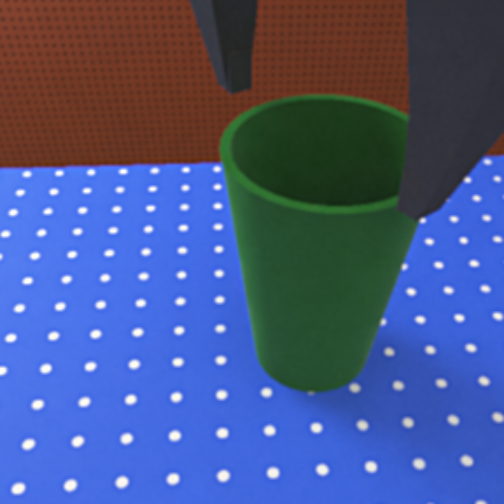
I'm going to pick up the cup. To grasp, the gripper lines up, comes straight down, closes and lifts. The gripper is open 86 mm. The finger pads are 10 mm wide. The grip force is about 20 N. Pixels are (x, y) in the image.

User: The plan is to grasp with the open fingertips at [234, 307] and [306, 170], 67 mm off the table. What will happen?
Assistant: It's held firmly, and lifts cleanly.
